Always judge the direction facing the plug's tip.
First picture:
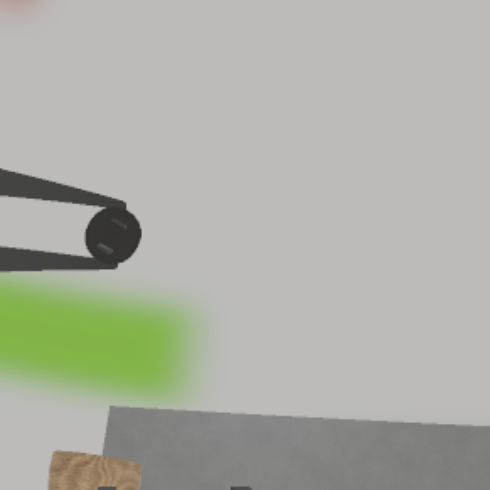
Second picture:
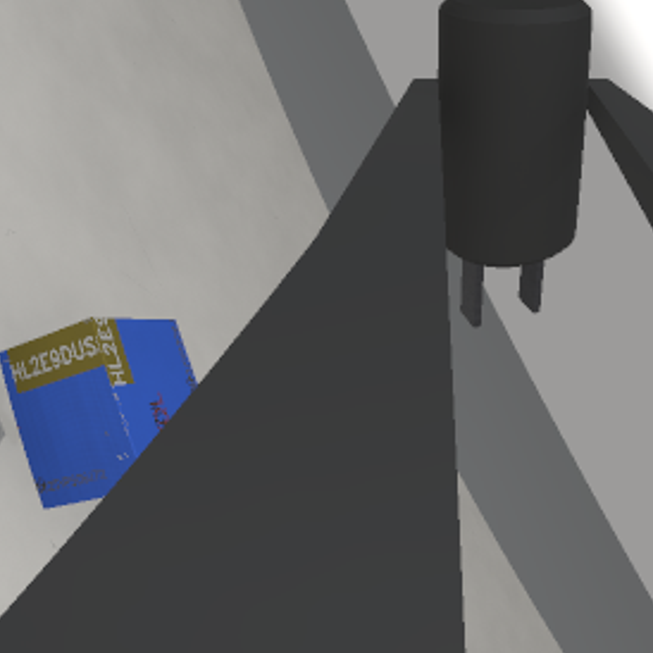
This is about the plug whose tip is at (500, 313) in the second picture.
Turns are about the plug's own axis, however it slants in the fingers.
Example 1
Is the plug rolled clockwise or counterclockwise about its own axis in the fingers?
clockwise
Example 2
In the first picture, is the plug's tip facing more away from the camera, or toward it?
toward
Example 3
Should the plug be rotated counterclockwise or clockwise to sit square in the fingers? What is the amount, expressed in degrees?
counterclockwise, 21.0°
